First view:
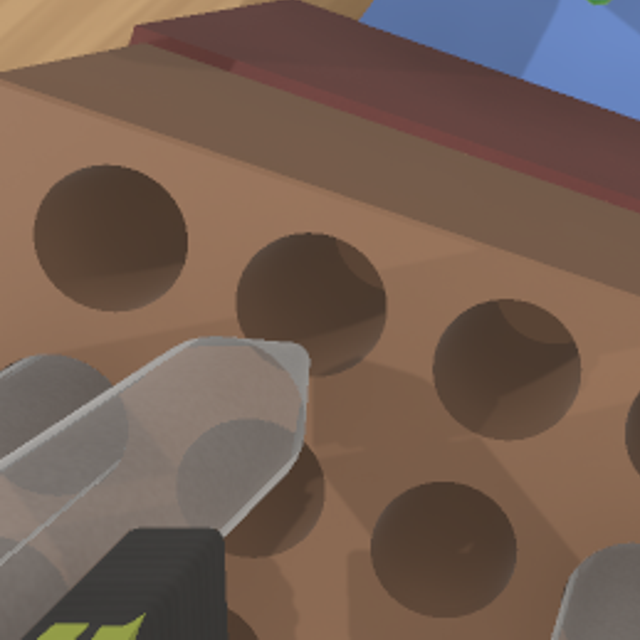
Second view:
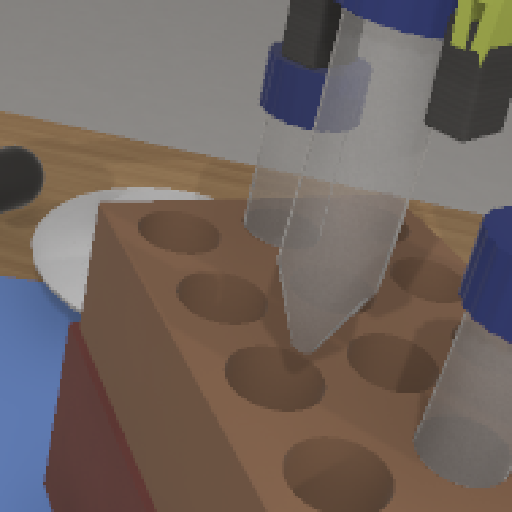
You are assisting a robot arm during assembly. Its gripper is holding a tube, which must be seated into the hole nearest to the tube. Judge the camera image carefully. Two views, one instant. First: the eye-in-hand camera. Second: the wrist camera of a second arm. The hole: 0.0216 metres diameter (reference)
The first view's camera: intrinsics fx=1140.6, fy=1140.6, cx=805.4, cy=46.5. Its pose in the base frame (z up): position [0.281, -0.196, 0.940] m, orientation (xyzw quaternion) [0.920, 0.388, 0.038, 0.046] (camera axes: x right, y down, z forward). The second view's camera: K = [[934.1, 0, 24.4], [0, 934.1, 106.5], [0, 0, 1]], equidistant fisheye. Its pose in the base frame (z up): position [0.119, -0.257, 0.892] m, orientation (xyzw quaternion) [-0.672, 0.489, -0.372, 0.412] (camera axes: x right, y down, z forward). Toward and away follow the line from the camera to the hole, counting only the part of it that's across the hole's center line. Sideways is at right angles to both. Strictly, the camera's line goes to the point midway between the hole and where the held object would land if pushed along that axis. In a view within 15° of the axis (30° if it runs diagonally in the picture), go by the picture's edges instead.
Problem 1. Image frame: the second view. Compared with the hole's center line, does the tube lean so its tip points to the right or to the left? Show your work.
Tip at [303, 344]
50 mm back along its center line: [373, 126]
If it were straight, that would be at [366, 120]
The difference has a component of 8.2 px to the right
At about 5.45 px/mm, that's 8.2 / 5.45 = 1.5 mm
Its tail end leans asin(1.5 / 50) = 2° that way, so its tip points to the left
Final answer: left

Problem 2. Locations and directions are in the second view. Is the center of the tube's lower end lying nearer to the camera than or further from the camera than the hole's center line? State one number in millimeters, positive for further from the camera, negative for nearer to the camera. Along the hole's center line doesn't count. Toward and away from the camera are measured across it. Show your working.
The second view: tip at [303, 344], hole at [275, 377]
The first view: tip at [291, 360], hole at [311, 305]
Let g be the gap along the axis, d the offset away from the second view's camera, and s the offset to the right in the second view
s ≈ 3.6 mm
In the second view it looks 7.9 mm out along the axis: 0.81 g + 0.59 d - 0.01 s = 7.9
In the first view it looks 4.0 mm across the axis (down is positive): 0.99 d - 0.1 s = 4.0
Solving: g = 6.6 mm, d = 4.4 mm
Final answer: 4.4

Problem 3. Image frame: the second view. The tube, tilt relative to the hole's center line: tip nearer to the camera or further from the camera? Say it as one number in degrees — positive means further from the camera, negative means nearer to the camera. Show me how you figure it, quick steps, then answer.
If it were straight, the tube would be seen about 56° from end-on
It's seen about 54° from end-on
Its tail end leans 56 - 54 = 2° nearer to the camera, so its tip points further from the camera
Final answer: 2
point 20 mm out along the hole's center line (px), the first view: [249, 358]
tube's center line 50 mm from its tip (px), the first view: [51, 557]
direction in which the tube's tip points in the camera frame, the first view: [0.01, -0.10, 0.99]
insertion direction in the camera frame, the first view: [-0.03, -0.11, 0.99]
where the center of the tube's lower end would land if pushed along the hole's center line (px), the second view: [295, 370]
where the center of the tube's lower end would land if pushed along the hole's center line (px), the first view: [309, 343]
